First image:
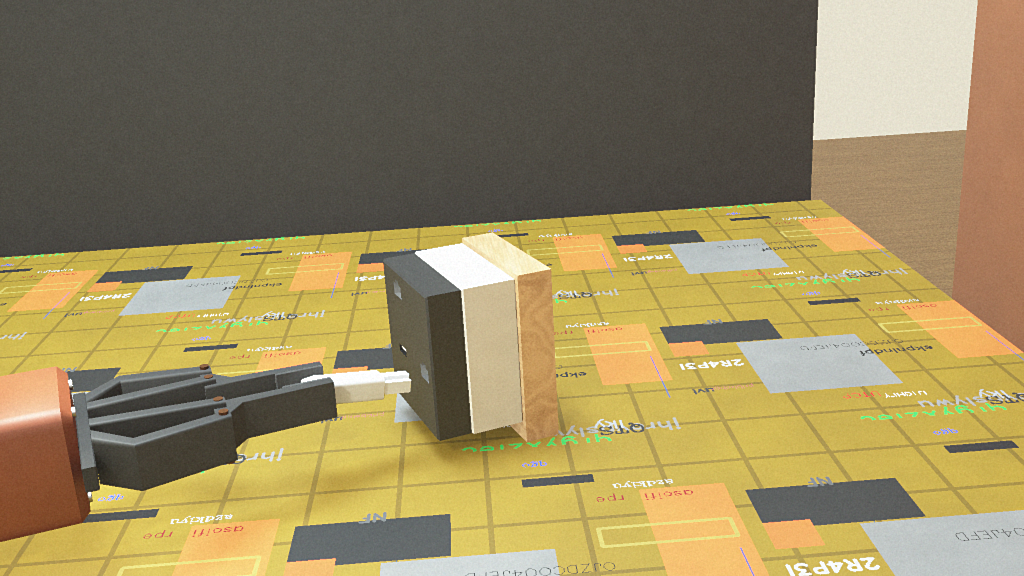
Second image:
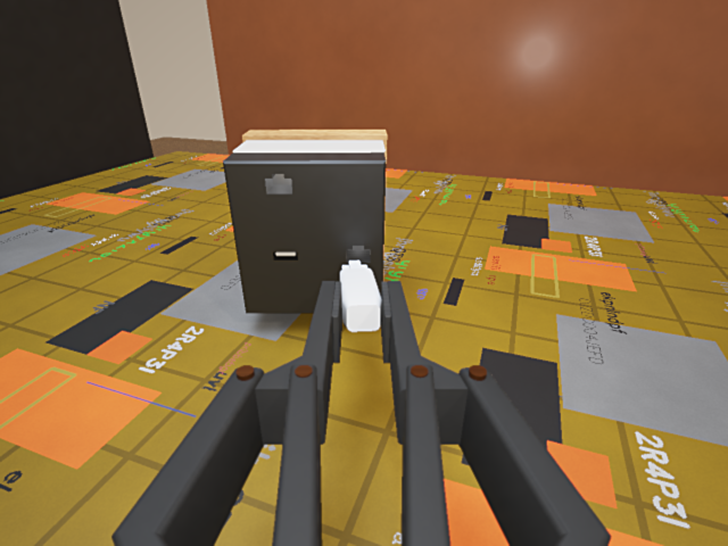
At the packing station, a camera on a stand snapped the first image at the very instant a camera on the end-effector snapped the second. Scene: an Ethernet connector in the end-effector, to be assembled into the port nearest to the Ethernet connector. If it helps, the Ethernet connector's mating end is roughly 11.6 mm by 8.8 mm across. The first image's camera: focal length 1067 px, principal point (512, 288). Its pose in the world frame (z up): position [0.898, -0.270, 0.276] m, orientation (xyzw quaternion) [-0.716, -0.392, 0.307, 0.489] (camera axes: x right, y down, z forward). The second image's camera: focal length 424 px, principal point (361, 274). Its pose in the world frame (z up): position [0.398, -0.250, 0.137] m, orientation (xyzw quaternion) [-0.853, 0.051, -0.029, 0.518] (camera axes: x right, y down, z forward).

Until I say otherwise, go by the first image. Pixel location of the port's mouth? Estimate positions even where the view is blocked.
(424, 373)
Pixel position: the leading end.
(406, 382)
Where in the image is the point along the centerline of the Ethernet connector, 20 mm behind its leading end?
(371, 385)
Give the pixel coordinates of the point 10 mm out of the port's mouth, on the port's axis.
(406, 377)
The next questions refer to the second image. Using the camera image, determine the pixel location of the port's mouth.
(358, 256)
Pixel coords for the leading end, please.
(354, 271)
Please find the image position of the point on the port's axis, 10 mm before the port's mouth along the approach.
(358, 264)
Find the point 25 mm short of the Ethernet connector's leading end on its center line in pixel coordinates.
(357, 289)
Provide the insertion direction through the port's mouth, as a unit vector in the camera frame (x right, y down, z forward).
[0.00, -0.46, 0.89]
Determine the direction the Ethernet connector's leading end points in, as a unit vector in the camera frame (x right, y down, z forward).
[-0.07, -0.31, 0.95]
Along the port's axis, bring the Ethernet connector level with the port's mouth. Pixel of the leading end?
(354, 262)
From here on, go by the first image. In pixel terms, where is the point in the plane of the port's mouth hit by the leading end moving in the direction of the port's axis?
(424, 378)
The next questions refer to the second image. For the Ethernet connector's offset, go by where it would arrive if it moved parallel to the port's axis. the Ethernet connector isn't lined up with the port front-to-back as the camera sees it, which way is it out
back, away from the camera
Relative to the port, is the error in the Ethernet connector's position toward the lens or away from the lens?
Away from the lens
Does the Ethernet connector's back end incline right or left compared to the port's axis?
Right
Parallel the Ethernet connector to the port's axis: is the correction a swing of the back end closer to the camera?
No
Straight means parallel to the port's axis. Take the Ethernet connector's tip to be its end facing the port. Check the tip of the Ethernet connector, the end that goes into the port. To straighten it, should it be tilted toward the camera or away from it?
Toward the camera
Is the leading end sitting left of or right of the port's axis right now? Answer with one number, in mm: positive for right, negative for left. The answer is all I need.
-1.7
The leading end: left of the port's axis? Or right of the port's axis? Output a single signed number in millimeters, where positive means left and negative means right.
+1.7
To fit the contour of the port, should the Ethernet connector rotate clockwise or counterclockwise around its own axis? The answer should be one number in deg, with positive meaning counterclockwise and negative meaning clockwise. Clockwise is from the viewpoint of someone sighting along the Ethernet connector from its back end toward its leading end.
0
